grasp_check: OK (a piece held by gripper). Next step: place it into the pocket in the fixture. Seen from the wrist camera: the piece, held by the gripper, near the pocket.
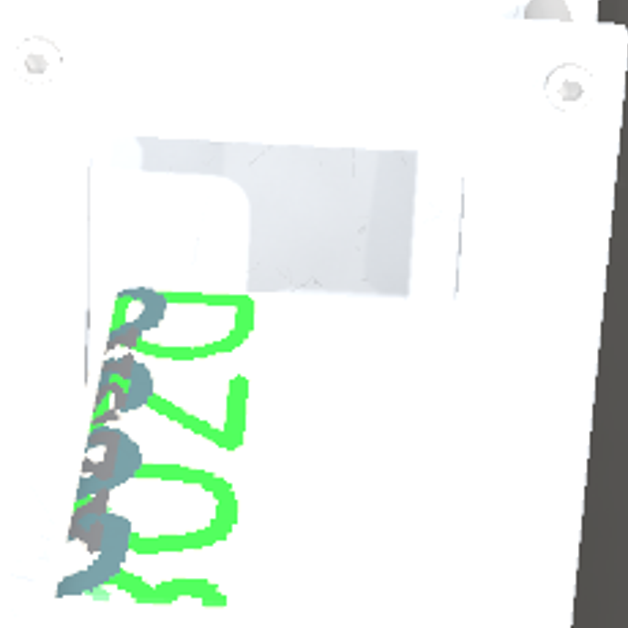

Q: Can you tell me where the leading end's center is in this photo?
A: (299, 456)

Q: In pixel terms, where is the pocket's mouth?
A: (270, 312)

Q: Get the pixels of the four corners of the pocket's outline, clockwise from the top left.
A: (87, 133), (468, 153), (443, 483), (84, 462)

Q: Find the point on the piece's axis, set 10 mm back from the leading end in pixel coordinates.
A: (296, 535)

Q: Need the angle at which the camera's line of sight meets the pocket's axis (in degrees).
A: 31.4°

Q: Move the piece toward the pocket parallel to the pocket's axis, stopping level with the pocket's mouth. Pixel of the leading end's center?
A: (303, 352)

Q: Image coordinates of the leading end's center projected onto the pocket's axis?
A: (263, 413)

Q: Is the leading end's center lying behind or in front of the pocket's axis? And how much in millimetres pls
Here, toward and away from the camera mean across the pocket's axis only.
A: Behind, 4.4 mm

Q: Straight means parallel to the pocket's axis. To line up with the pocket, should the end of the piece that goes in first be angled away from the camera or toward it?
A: away
